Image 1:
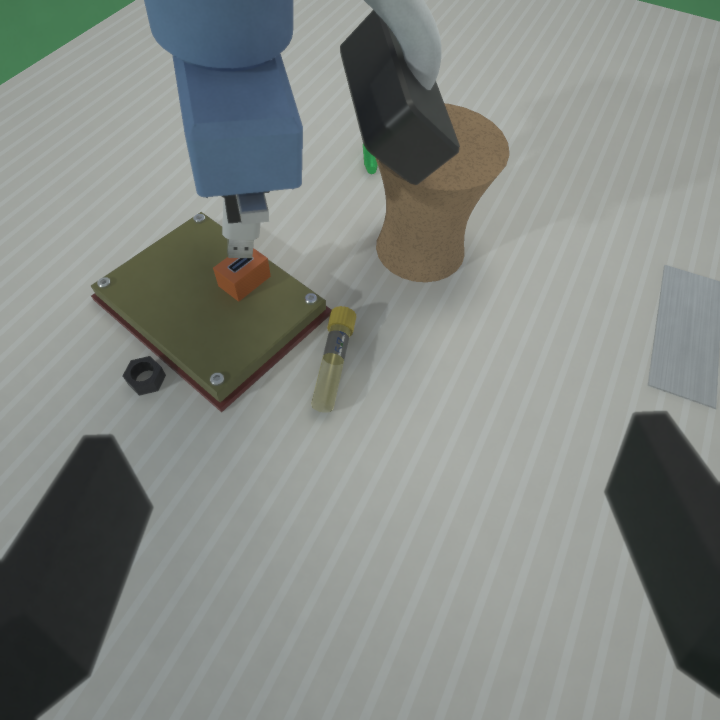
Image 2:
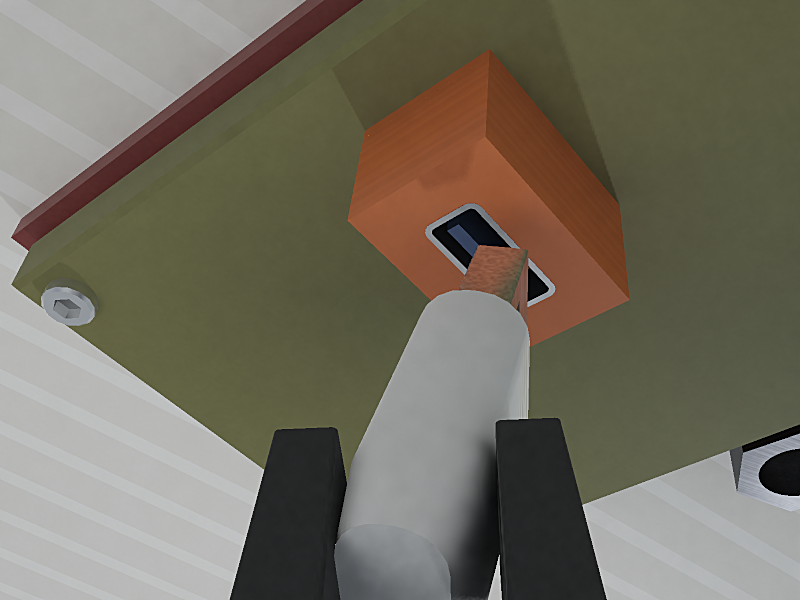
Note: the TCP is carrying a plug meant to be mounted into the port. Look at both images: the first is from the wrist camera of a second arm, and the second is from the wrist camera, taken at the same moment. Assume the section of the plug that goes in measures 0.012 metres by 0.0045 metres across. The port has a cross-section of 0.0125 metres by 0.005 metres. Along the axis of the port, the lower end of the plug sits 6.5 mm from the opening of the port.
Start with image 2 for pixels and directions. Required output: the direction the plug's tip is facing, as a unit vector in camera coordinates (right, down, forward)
[0.26, -0.50, 0.83]
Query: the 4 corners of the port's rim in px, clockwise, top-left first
[429, 231], [472, 206], [551, 289], [508, 310]
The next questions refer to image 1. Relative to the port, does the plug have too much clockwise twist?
Yes.
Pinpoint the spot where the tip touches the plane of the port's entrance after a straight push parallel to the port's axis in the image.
[241, 264]
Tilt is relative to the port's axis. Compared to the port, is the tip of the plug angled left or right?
Left.
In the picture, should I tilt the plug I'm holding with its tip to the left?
No
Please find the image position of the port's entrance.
[240, 262]
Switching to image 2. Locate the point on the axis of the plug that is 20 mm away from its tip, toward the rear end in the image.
[453, 445]
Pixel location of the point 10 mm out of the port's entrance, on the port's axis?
[488, 337]
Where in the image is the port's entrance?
[491, 260]
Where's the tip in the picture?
[502, 305]
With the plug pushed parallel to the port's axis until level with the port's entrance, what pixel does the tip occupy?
[503, 257]
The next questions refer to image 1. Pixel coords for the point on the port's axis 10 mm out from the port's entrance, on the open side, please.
[237, 249]
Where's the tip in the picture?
[239, 255]
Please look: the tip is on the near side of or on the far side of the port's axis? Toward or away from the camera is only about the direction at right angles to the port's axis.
Near side
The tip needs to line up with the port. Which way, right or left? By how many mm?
0.4 mm left
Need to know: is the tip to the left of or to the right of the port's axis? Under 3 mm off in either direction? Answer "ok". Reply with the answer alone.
ok
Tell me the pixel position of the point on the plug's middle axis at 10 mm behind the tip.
[240, 238]
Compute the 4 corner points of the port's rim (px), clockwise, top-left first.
[228, 267], [246, 253], [252, 258], [234, 272]
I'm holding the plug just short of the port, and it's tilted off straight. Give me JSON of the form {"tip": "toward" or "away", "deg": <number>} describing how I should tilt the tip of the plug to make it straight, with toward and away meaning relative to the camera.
{"tip": "away", "deg": 9}
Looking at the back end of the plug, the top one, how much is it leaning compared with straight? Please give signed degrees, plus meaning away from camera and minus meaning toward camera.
+9°
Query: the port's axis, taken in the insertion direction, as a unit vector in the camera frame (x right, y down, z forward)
[-0.04, 0.53, 0.85]
